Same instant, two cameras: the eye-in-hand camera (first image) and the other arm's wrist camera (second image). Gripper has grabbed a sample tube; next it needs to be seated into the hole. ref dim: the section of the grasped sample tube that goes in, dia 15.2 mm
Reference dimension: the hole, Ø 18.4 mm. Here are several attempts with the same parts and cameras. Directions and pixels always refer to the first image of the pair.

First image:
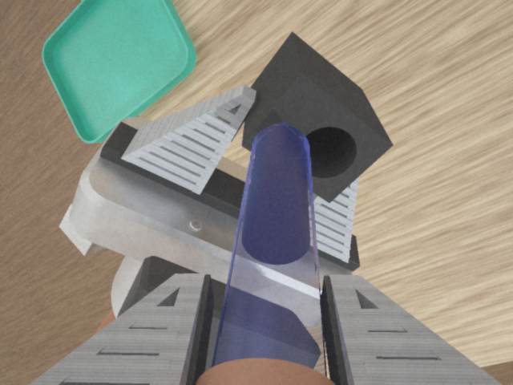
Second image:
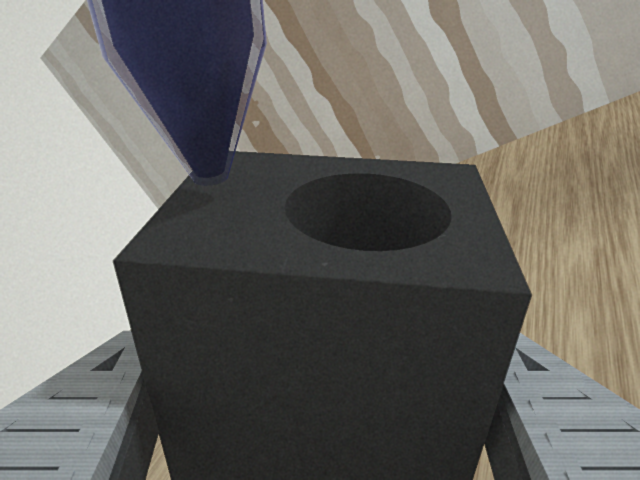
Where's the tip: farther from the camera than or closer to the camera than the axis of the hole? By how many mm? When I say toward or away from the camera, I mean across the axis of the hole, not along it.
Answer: closer, 13 mm

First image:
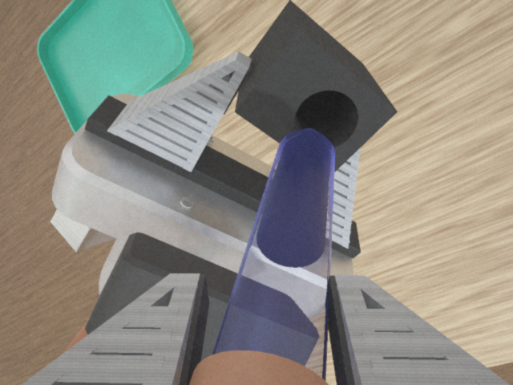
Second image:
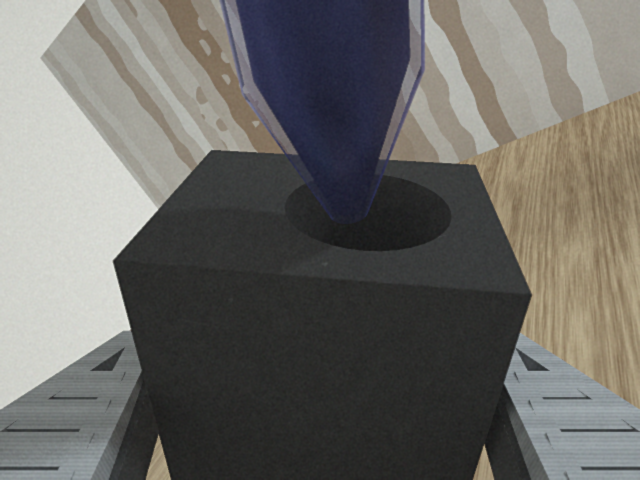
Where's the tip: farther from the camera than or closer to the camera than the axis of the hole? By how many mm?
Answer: farther, 2 mm

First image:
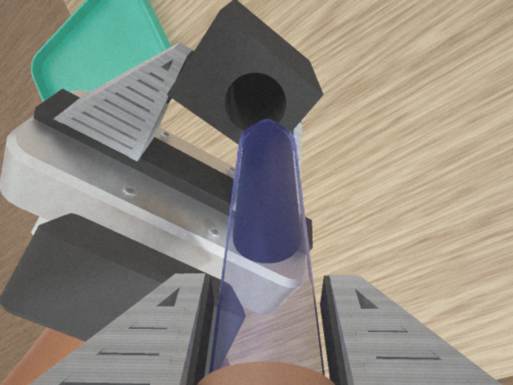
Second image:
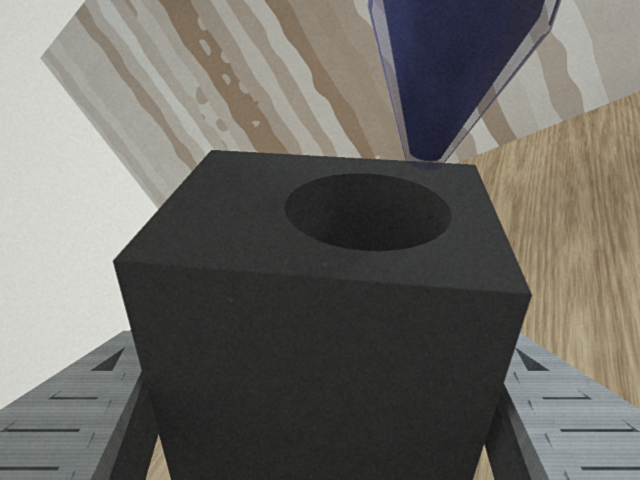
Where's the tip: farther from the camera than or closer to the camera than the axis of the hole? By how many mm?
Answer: farther, 4 mm

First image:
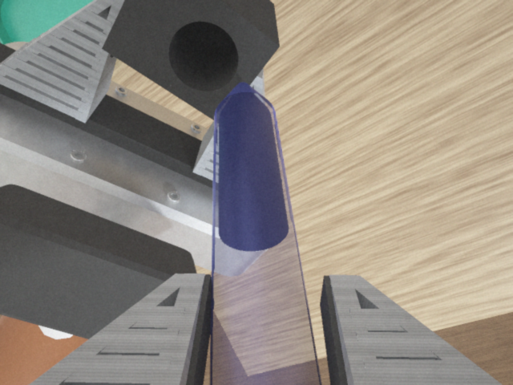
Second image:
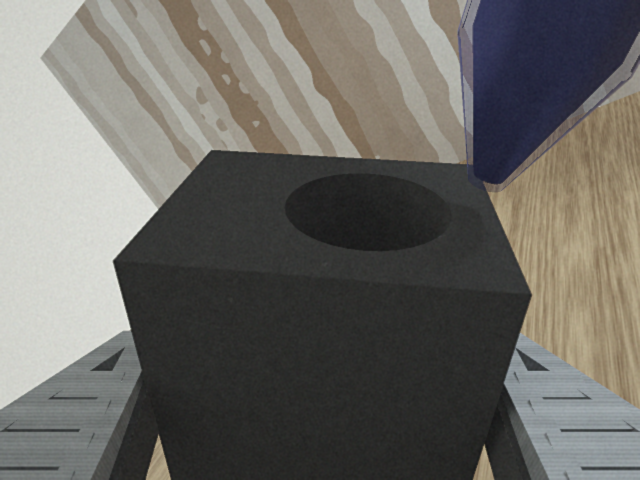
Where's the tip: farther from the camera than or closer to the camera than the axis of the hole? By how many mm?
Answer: farther, 4 mm
